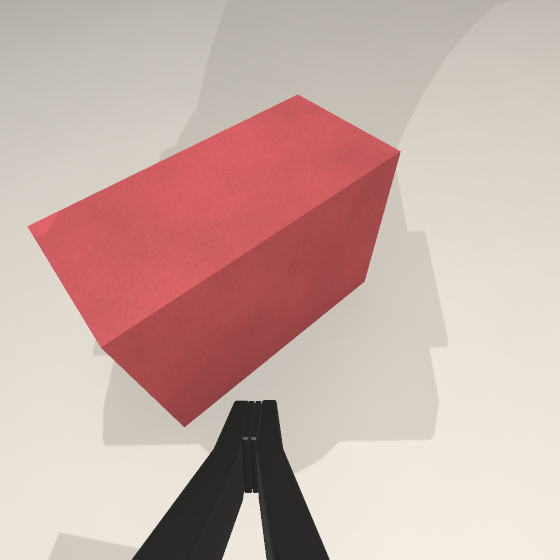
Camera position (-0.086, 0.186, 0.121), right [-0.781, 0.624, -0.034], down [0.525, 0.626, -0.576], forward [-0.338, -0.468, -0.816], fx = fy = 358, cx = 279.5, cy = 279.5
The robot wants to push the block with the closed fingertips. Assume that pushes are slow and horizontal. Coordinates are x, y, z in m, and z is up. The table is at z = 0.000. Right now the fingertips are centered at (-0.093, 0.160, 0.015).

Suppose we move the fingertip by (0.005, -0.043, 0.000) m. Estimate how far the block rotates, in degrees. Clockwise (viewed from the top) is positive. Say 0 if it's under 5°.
31

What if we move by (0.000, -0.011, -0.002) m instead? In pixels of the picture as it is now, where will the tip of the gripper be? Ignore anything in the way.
(235, 396)

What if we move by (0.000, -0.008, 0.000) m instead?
(239, 402)
